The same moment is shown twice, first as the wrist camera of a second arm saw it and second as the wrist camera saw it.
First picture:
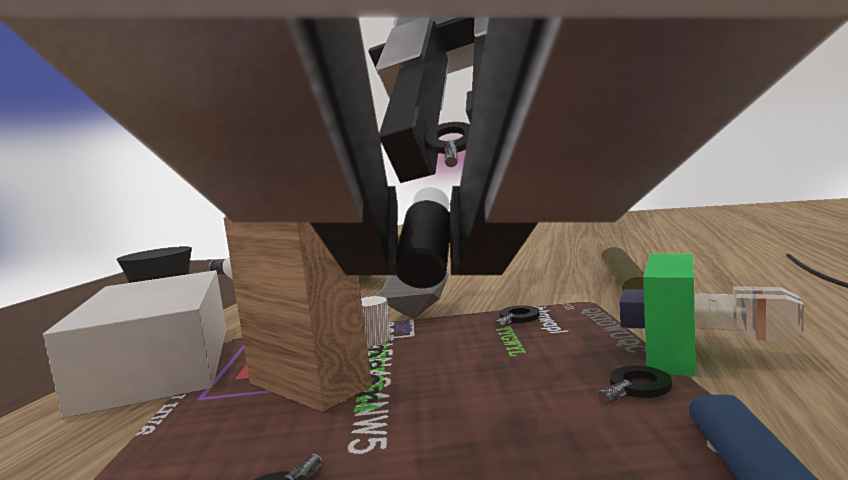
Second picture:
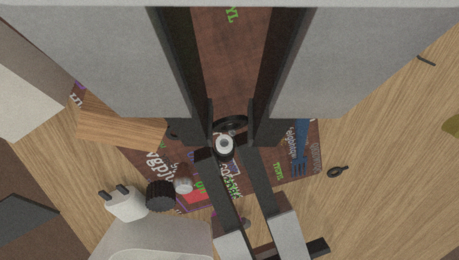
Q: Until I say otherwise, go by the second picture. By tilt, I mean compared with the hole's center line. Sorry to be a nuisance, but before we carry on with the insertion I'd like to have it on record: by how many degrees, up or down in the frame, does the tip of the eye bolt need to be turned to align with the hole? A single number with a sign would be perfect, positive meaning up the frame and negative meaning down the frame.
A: -3°
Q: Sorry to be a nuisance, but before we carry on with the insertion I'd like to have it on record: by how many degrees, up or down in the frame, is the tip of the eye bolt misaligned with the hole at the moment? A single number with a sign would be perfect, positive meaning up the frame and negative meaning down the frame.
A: +3°
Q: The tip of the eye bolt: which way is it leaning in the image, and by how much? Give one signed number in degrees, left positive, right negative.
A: -4°
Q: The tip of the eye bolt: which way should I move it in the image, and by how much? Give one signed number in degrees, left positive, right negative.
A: 4°
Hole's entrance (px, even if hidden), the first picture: [431, 201]
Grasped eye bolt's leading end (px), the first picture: [451, 161]
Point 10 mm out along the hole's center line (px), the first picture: [433, 186]
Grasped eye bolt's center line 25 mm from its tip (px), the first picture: [450, 129]
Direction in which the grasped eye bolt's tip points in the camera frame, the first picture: [-0.03, 0.63, -0.78]
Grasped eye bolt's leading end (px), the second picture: [232, 132]
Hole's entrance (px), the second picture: [224, 142]
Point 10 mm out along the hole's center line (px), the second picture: [223, 138]
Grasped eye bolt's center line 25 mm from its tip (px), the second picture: [229, 121]
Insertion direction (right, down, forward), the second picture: [0.00, 0.30, 0.95]
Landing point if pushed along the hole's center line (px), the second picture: [232, 142]
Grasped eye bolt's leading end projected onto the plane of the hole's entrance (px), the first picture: [446, 197]
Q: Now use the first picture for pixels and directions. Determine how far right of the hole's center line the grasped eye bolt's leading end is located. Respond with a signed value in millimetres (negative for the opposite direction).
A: 4.8
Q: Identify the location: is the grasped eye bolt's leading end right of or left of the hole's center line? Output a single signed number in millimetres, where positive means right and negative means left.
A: 4.8
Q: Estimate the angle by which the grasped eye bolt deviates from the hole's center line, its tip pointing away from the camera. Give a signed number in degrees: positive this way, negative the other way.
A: 1
